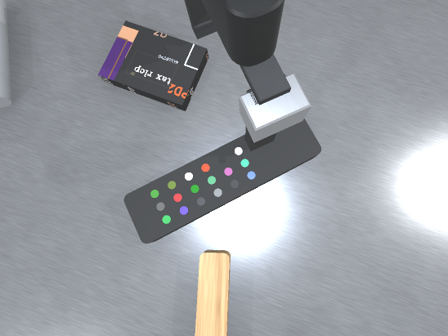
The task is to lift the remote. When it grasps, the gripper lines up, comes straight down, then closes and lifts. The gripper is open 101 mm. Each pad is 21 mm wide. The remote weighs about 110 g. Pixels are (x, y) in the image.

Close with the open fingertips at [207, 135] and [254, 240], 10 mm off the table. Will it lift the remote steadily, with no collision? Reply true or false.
true
